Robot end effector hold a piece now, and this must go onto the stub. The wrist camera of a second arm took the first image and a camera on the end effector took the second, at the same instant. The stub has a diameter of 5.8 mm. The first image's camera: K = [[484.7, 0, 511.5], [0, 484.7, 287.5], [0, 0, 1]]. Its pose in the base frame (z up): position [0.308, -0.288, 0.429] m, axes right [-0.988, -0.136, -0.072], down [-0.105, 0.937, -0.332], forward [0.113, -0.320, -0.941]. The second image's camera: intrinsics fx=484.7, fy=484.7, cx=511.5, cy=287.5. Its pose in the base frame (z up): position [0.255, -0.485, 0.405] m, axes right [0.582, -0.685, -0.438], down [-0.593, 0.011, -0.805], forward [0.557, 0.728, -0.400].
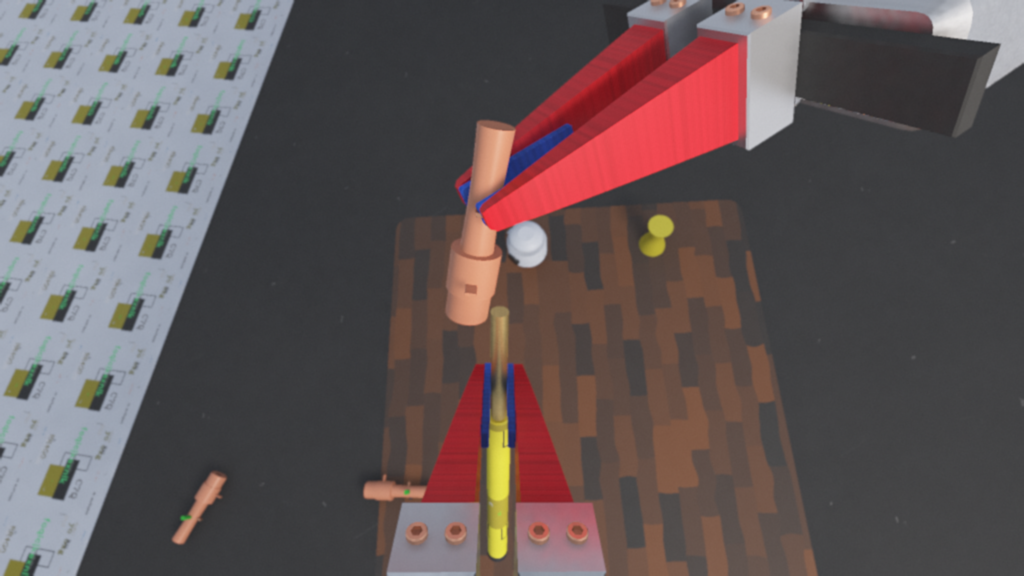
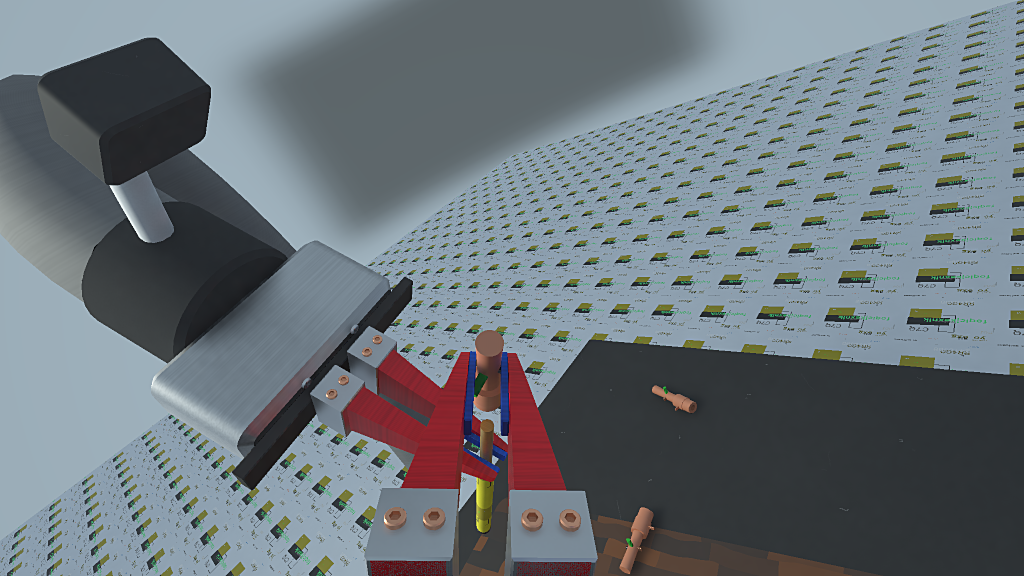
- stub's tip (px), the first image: (499, 311)
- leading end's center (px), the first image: (466, 313)
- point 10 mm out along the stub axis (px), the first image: (500, 285)
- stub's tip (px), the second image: (487, 425)
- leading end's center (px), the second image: (487, 397)
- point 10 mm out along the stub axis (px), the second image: (487, 414)
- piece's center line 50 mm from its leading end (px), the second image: (489, 350)
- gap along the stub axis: 3.1 mm
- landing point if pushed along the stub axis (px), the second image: (487, 400)
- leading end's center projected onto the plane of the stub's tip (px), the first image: (466, 321)

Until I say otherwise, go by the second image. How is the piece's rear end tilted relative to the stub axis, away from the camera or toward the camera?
toward

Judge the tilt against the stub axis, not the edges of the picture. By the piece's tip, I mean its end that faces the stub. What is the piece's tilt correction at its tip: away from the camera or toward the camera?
The tip needs 10° toward the camera.

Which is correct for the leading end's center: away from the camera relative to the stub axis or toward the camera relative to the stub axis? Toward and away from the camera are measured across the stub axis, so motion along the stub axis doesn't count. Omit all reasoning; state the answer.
away

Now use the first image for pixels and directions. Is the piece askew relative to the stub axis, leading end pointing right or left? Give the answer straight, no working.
left

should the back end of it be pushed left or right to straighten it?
left
